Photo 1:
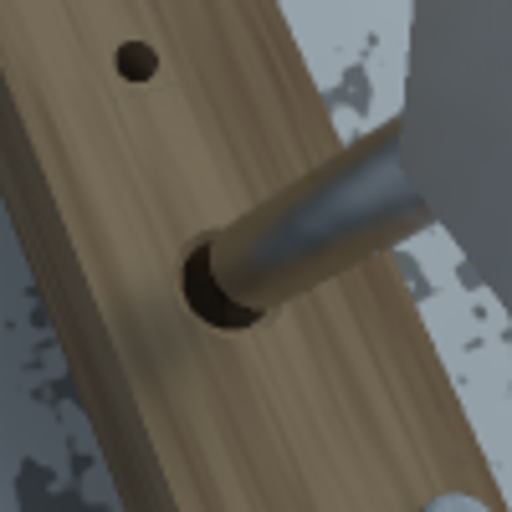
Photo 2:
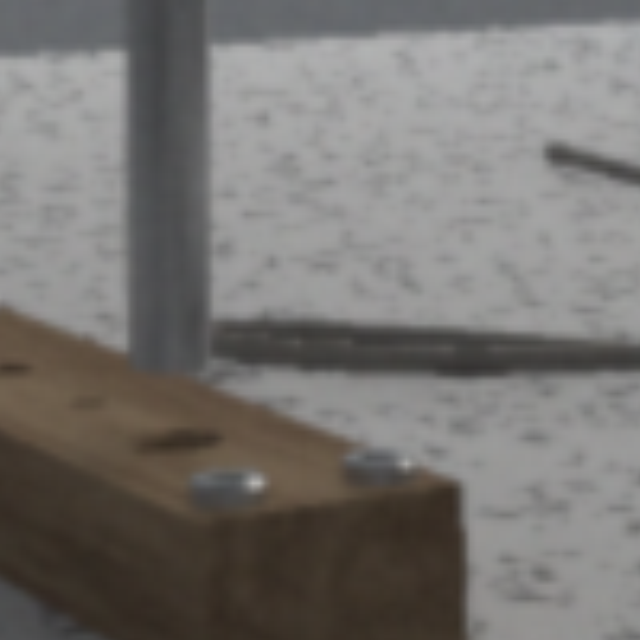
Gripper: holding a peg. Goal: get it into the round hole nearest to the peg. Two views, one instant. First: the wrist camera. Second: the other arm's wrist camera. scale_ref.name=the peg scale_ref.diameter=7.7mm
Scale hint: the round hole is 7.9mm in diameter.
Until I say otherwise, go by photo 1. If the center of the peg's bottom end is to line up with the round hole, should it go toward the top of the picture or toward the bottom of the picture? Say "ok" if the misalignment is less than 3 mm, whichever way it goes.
ok
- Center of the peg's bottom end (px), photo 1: [255, 263]
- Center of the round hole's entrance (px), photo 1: [230, 282]
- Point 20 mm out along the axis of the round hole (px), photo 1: [307, 227]
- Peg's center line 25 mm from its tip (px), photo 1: [385, 187]
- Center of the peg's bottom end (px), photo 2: [168, 366]
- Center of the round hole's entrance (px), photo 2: [173, 440]
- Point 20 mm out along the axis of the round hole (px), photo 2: [158, 226]
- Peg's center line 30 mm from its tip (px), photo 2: [166, 34]
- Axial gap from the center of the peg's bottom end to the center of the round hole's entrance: 7.0 mm
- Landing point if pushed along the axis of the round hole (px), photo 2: [173, 440]
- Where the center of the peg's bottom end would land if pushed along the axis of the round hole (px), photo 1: [230, 281]
